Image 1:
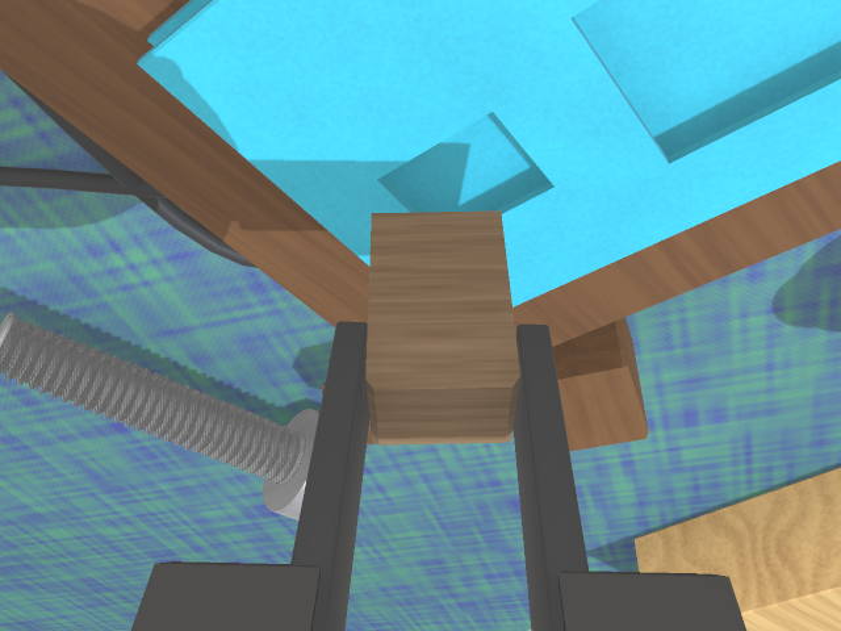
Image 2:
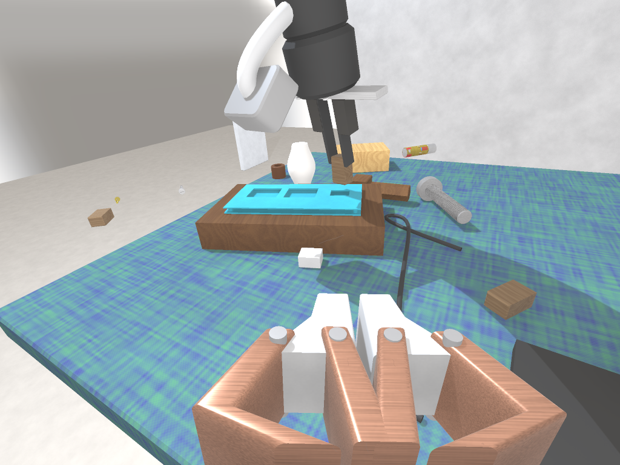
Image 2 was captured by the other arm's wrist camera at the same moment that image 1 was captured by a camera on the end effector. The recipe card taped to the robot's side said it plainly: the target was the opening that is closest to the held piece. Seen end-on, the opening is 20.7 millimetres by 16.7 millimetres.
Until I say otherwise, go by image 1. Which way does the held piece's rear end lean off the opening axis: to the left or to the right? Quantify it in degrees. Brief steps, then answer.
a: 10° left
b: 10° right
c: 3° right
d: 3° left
Tip at x=435, y=243
20 mm back along its center line: x=440, y=356
If it were straight, that would be at x=433, y=357
The difference has a component of 7.2 px to the right
At about 8.07 px/mm, that's 7.2 / 8.07 = 0.9 mm
Its rear end leans asin(0.9 / 20) = 3° that way, so its tip points to the left
So: c
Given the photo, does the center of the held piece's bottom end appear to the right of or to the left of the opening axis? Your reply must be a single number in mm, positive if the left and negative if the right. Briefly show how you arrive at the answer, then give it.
Tip at x=435, y=243, opening at x=465, y=183
Gap along the axis ≈ 12.5 mm
Pushed straight in, it lands at x=437, y=184
Its miss has a component of 28.4 px to the left
Scale that way ≈ 6.69 px/mm
Offset = 28.4 / 6.69 = 4.2 mm
So: 4.2
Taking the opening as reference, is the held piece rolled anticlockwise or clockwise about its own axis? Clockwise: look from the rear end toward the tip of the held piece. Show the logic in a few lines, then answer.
Across its tip, its midline runs from x=380, y=244 to x=491, y=242
Matched to the opening, that would run from x=393, y=267 to x=481, y=217
So it's rolled about 37° clockwise
So: Clockwise
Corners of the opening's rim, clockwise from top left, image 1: x=376, y=179, x=492, y=111, x=554, y=186, x=443, y=244
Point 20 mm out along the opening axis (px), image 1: x=466, y=282
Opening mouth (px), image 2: x=339, y=192
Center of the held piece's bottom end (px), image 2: x=342, y=182
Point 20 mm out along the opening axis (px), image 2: x=339, y=175
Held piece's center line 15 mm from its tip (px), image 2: x=342, y=168
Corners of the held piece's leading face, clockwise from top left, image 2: x=333, y=182, x=340, y=180, x=351, y=182, x=344, y=185
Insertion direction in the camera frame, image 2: [0.06, 0.88, 0.48]
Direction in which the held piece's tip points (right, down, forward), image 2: [0.10, 0.89, 0.45]
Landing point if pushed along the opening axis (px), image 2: x=342, y=193
